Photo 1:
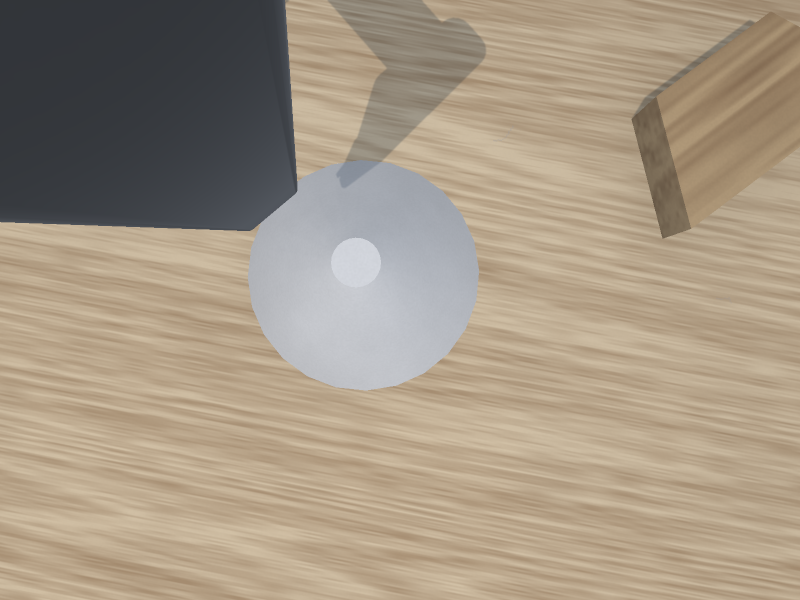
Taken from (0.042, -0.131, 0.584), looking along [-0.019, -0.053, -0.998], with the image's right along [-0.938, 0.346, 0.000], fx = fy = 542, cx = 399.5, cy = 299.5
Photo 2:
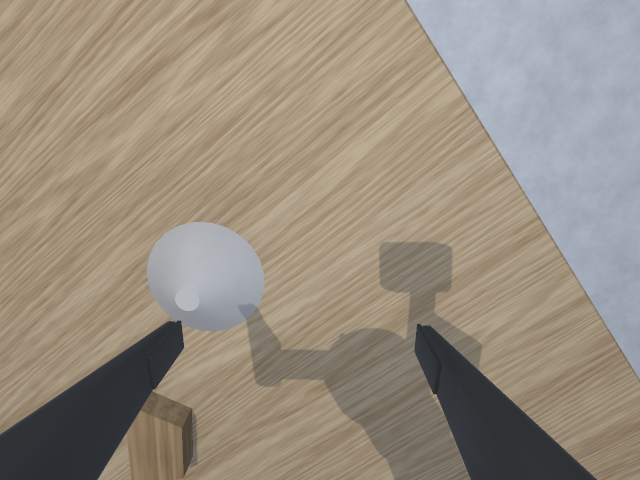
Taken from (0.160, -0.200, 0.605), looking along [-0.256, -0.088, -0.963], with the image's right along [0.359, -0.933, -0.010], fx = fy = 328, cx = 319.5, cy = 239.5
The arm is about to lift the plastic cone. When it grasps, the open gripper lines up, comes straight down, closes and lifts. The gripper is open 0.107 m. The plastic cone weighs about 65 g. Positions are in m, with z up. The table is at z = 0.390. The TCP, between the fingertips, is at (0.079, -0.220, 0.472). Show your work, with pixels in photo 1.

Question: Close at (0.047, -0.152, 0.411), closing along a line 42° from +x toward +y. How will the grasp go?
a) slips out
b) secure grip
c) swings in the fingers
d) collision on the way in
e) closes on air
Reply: Open fingertips: (283, 422) and (440, 129)
Their height above the table: 0.021 m
Way in: clear.
The fingers overlap it by 0.012 m from their tips.
They meet a corner or a slope.
That's too steep for friction to hold.
Answer: a
